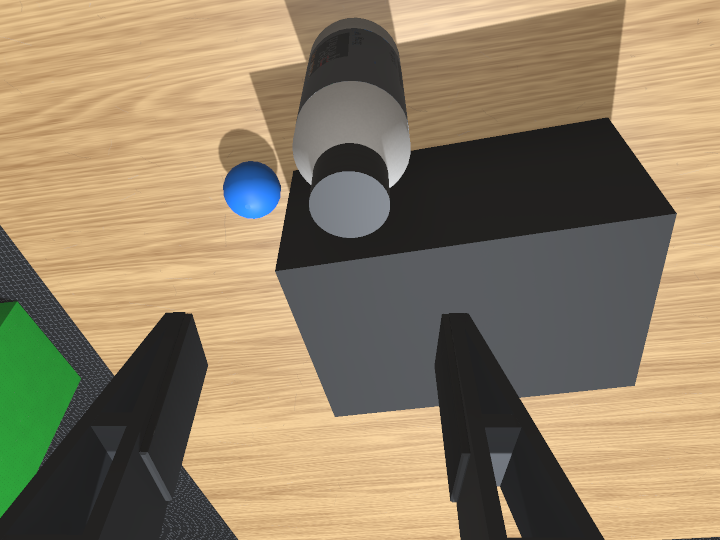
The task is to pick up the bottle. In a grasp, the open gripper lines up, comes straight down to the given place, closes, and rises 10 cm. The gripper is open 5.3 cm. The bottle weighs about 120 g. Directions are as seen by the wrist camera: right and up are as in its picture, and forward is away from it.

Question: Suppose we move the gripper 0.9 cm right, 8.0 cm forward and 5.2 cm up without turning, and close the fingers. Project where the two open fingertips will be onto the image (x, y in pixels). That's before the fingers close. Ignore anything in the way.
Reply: (289, 173) and (431, 173)

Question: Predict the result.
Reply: It's held firmly, and lifts cleanly.

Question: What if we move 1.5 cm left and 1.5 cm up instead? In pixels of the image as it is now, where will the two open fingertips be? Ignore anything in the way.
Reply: (134, 272) and (371, 273)

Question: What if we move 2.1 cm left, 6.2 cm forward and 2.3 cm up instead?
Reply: (193, 249) and (349, 249)

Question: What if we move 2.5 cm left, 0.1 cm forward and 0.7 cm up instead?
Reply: (94, 308) and (327, 309)

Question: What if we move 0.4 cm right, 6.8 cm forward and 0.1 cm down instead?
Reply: (271, 318) and (422, 318)
